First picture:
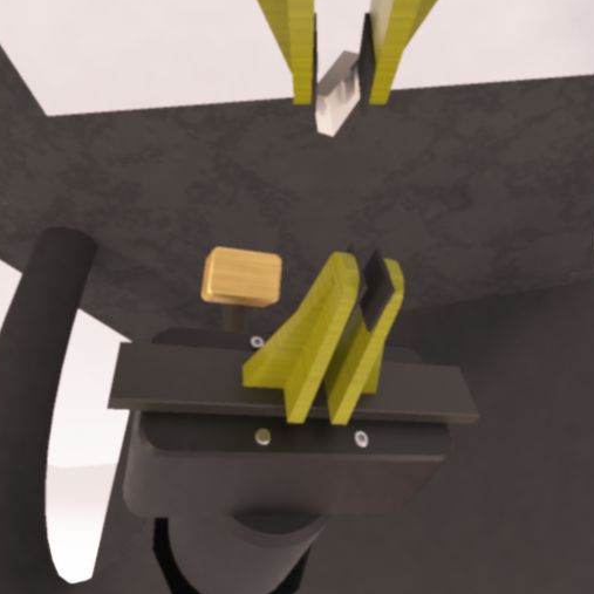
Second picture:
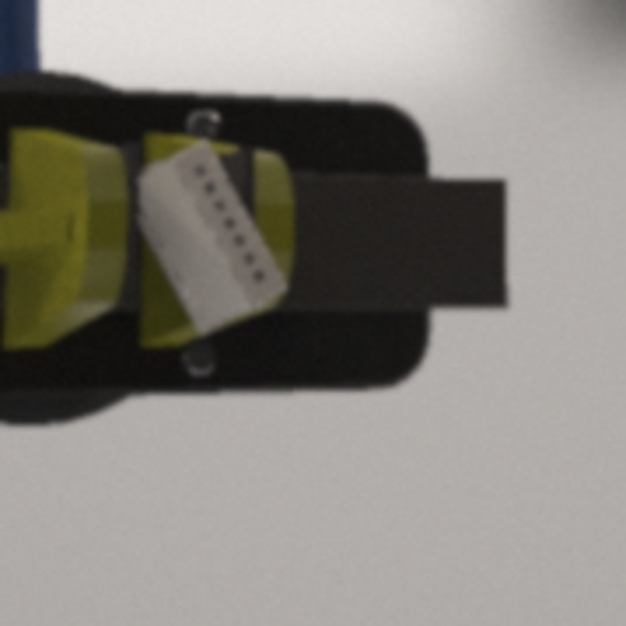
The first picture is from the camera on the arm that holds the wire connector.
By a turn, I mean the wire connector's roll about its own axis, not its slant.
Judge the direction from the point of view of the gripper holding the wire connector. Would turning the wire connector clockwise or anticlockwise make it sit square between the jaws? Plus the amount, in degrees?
Anticlockwise, 30°
